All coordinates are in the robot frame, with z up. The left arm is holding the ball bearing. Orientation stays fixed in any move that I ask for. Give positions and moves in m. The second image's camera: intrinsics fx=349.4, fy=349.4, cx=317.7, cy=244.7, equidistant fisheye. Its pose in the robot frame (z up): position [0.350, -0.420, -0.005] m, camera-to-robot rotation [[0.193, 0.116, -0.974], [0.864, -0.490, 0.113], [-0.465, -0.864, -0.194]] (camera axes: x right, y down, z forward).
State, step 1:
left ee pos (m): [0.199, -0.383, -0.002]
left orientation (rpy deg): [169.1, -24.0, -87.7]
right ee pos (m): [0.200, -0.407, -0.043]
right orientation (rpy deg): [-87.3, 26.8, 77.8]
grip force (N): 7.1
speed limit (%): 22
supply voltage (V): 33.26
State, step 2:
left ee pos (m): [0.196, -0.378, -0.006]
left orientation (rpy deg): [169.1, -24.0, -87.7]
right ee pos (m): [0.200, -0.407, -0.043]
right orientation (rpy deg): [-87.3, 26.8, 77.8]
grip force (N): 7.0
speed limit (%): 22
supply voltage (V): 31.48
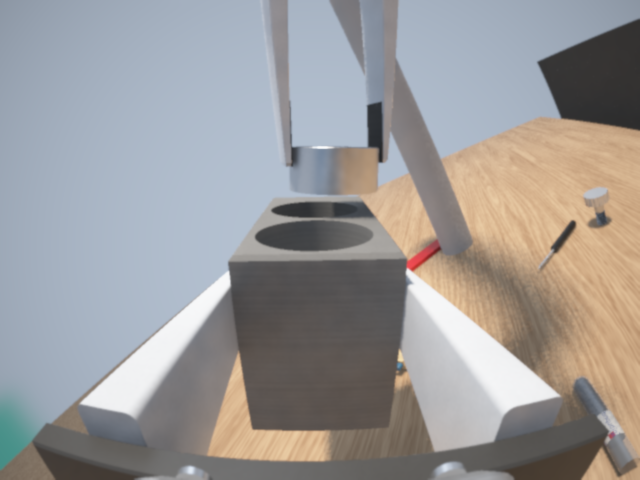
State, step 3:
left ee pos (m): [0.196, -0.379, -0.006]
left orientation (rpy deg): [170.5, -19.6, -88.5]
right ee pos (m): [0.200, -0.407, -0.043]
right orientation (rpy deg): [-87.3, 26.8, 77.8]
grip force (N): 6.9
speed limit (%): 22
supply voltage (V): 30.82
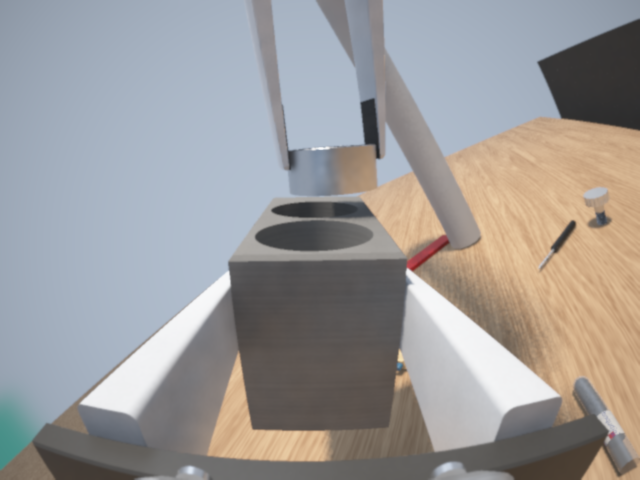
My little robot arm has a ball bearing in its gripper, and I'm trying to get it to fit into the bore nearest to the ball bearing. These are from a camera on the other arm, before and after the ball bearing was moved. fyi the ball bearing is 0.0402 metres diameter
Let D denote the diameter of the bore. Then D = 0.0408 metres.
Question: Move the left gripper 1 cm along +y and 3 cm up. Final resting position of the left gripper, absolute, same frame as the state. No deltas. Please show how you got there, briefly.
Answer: Now at [0.196, -0.379, -0.006]
Move by [0.000, 0.010, 0.030]
x: 0.196 + 0.000 = 0.196
y: -0.379 + 0.010 = -0.369
z: -0.006 + 0.030 = 0.024
Final answer: [0.196, -0.369, 0.024]
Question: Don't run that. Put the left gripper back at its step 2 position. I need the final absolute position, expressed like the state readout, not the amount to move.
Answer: [0.196, -0.378, -0.006]
